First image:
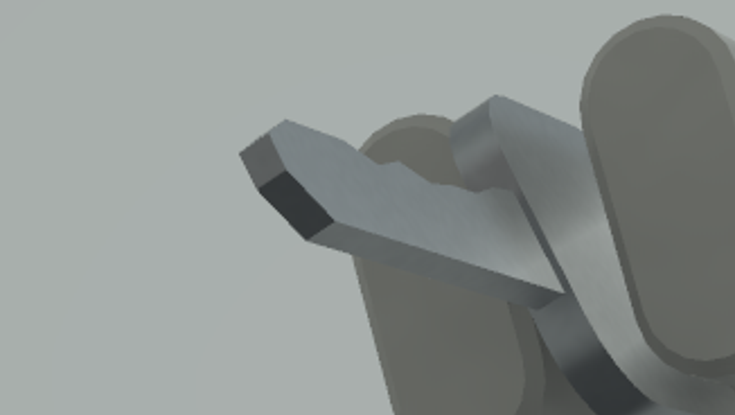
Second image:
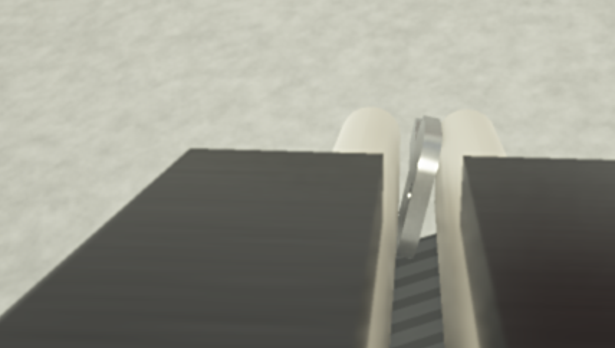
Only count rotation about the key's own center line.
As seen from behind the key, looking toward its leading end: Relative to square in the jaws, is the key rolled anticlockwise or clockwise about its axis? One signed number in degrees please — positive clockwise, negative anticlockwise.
12
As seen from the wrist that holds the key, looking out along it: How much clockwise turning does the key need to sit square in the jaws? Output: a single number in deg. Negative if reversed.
-12
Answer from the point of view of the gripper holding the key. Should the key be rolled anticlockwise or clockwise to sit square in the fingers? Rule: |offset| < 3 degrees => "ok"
anticlockwise
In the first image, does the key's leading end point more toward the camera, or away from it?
toward
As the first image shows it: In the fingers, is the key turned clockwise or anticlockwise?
anticlockwise
